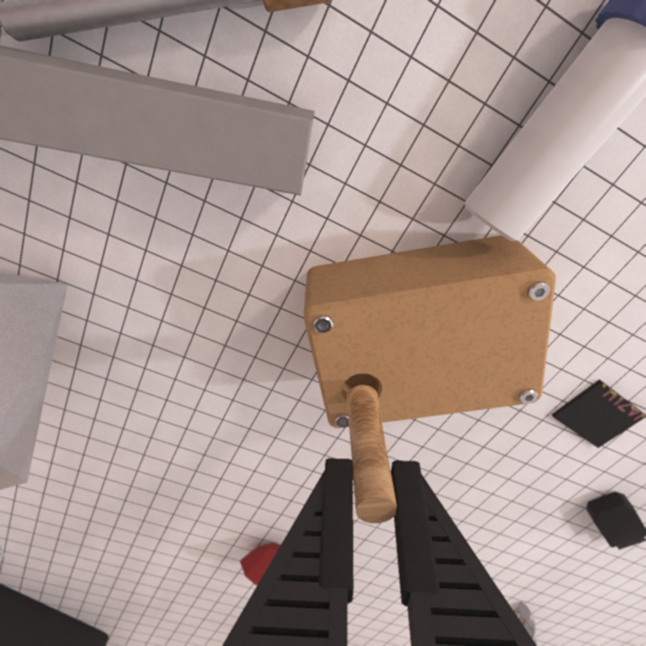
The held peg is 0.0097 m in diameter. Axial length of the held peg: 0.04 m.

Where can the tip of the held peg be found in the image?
[362, 397]
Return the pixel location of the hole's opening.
[361, 389]
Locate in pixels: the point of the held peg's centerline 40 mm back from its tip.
[376, 509]
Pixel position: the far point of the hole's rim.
[363, 402]
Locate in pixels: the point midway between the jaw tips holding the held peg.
[371, 467]
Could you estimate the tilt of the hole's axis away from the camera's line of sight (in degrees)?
41°
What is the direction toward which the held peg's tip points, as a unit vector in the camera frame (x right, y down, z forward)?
[0.00, -0.51, 0.86]
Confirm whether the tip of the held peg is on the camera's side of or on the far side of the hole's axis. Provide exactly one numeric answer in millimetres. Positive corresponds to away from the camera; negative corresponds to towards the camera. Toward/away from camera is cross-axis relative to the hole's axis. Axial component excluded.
0.6
